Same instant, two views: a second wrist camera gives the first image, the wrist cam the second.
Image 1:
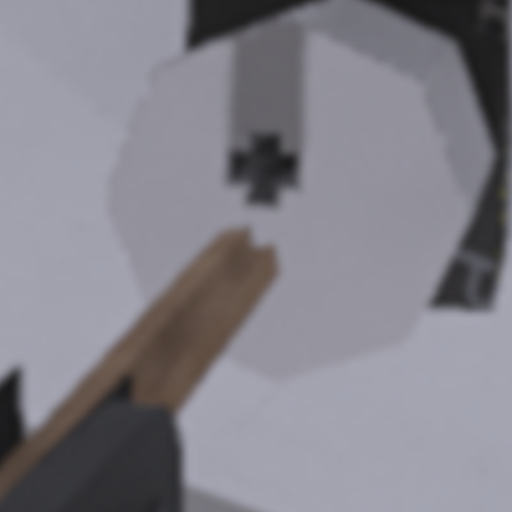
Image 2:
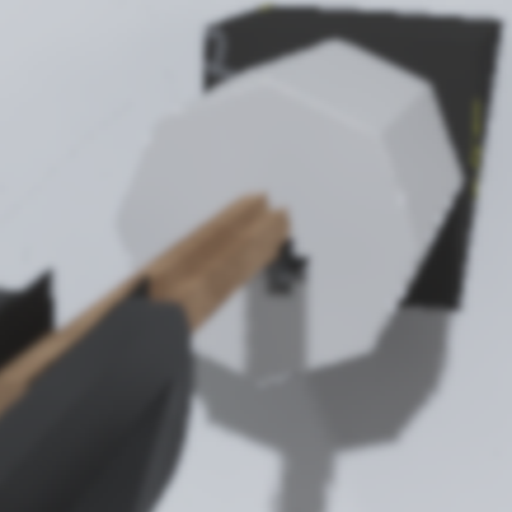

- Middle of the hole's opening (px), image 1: [263, 169]
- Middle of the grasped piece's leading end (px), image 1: [242, 263]
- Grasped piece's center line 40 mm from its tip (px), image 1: [150, 374]
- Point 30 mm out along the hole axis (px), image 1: [208, 216]
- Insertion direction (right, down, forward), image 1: [0.02, -0.35, 0.94]
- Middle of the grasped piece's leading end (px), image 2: [260, 223]
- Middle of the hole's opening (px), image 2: [278, 267]
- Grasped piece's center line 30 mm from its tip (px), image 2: [199, 274]
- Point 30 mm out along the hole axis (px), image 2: [220, 330]
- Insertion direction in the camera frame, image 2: [0.09, -0.33, 0.94]
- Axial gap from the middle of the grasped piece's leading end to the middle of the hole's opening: 11.2 mm
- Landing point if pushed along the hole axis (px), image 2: [279, 205]
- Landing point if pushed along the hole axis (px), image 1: [260, 243]
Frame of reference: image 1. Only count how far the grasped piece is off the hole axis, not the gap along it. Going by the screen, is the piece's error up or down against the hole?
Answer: The error is down on the screen.
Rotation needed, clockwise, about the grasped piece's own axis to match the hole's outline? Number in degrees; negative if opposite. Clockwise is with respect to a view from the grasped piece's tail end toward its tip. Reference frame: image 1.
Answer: 12.1
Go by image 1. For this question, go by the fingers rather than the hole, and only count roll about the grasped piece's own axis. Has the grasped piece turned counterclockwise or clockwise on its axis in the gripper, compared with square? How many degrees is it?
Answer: Counterclockwise, 12.0°
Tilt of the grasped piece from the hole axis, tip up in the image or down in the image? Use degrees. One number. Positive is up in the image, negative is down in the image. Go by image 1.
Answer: 2.5
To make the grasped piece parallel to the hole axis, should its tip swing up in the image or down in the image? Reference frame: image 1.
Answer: Down
